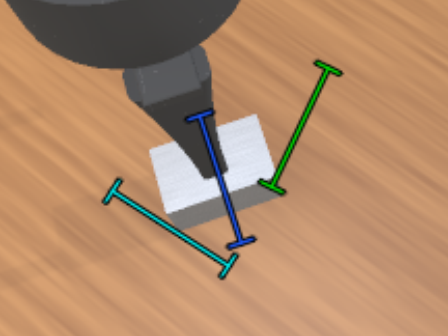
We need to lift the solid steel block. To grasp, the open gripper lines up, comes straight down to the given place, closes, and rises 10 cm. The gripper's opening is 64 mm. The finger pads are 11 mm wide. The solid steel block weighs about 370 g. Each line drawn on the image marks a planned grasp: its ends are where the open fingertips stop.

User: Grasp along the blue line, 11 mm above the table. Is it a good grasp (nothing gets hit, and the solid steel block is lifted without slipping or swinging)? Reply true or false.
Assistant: true
